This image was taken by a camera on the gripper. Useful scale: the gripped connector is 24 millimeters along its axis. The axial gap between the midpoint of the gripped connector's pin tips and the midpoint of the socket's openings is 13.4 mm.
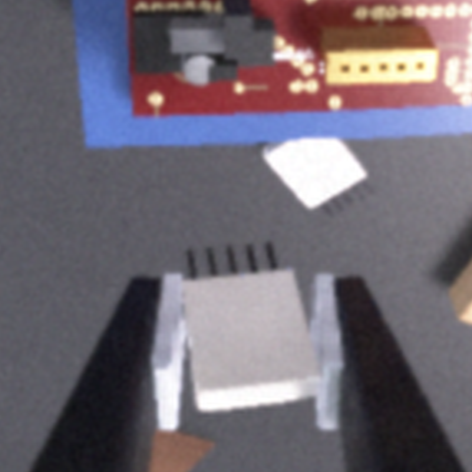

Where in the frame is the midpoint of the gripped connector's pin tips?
(229, 248)
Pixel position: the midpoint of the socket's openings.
(383, 68)
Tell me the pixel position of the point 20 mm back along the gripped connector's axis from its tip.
(254, 371)
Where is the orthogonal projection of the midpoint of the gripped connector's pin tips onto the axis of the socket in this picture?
(406, 123)
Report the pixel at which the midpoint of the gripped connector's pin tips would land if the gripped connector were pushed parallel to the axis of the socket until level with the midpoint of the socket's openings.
(224, 185)
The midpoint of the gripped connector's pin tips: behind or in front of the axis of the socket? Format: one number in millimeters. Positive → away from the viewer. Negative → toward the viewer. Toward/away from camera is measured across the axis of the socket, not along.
13
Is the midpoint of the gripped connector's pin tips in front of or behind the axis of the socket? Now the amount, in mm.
Behind, 13 mm
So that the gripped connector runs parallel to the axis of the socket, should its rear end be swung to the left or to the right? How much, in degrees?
Left, 4 deg
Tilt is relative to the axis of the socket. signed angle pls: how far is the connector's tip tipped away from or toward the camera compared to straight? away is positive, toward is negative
-5°
